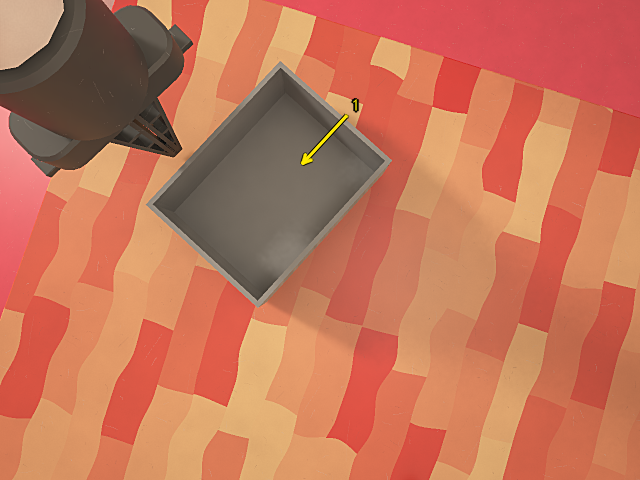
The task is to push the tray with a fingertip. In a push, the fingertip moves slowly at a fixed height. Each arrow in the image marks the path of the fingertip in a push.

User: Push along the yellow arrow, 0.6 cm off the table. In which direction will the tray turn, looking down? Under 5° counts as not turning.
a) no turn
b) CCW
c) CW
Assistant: a
